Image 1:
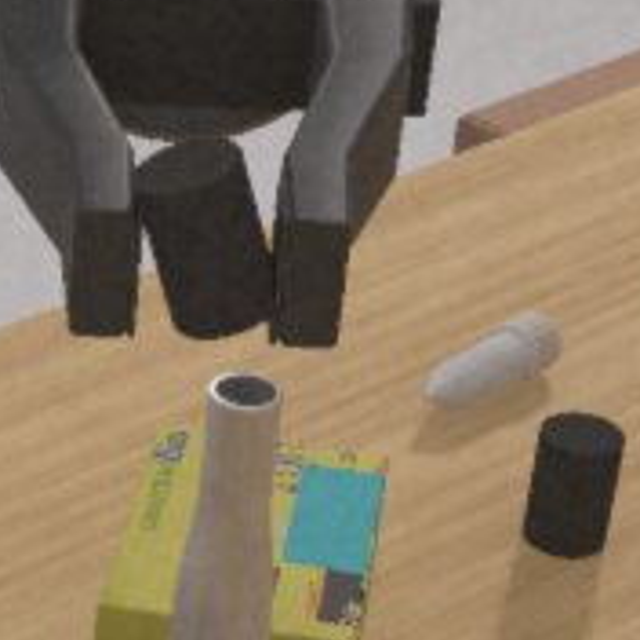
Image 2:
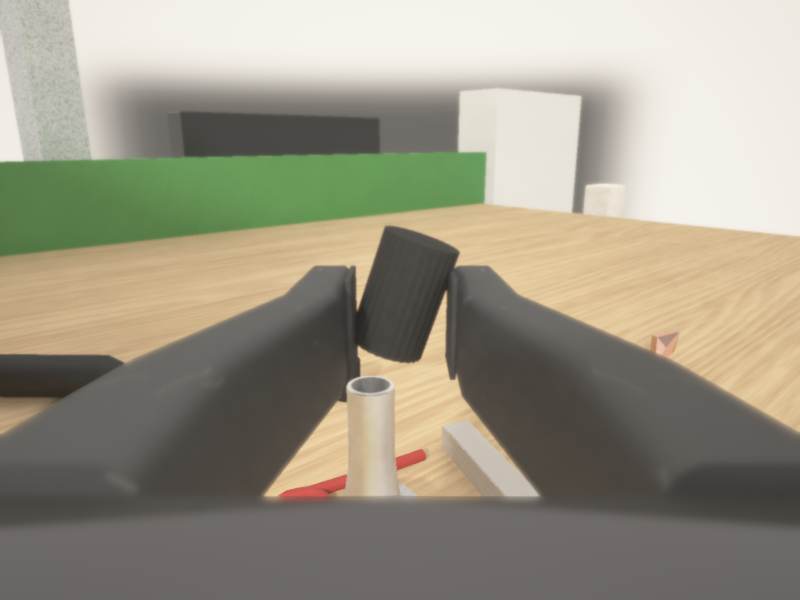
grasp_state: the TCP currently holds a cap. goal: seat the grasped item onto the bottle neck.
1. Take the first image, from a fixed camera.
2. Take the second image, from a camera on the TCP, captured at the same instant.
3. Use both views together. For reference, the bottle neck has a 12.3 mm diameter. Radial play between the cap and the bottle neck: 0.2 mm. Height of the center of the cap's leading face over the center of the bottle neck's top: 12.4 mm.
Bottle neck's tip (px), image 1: (245,390)
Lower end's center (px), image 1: (226,310)
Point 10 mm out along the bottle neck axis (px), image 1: (251,337)
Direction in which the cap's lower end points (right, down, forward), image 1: [0.32, 0.82, 0.47]
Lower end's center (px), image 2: (385,345)
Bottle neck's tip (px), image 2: (370,384)
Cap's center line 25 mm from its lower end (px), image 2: (419,248)
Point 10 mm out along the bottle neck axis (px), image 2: (370,348)
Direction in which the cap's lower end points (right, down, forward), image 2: [-0.32, 0.91, 0.26]
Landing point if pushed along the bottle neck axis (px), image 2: (386,392)
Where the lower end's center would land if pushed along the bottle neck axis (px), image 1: (220,375)
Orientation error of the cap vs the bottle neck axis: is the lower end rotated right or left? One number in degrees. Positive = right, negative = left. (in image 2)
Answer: -18
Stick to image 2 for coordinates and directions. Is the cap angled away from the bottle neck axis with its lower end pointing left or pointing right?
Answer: Left
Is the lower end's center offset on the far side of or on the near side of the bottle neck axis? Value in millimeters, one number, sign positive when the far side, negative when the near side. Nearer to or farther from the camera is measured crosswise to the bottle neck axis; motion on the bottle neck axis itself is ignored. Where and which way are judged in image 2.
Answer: -4.7
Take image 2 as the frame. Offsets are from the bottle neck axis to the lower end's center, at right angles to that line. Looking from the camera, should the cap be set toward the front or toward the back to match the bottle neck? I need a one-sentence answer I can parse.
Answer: It should be set toward the back.
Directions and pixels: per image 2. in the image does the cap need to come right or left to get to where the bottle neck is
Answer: left
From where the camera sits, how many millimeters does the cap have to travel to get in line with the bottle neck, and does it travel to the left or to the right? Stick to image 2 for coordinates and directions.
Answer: 3.8 mm, to the left
